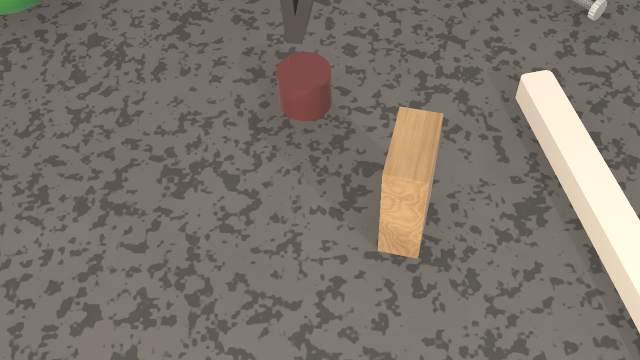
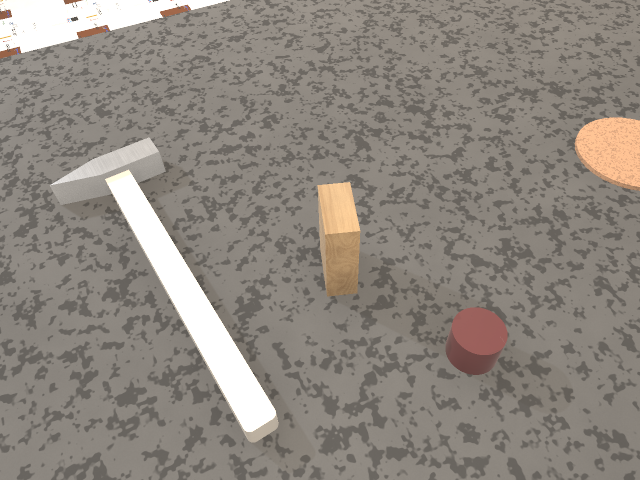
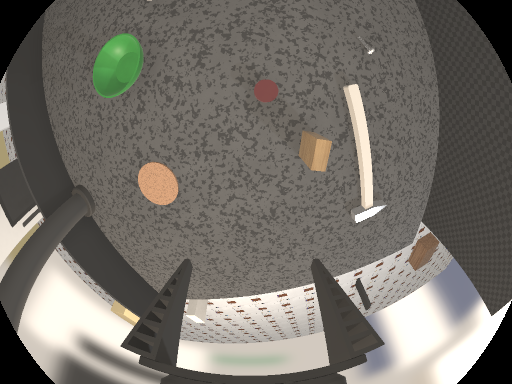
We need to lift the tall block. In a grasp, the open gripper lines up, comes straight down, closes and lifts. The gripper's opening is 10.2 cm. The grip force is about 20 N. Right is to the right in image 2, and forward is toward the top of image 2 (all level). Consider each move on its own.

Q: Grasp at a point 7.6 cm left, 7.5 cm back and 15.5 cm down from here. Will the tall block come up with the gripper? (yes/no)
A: yes

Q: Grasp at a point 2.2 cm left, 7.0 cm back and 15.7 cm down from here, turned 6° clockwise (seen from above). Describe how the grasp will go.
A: A finger hits the tall block on the way in.

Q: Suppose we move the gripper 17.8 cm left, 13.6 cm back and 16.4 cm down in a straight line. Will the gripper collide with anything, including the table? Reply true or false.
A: true
